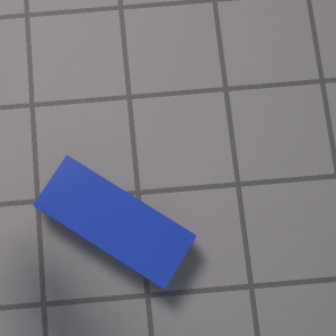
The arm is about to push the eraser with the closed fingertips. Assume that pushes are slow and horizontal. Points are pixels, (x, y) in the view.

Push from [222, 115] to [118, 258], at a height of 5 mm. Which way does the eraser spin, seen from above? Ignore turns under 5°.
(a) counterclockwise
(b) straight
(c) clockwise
c
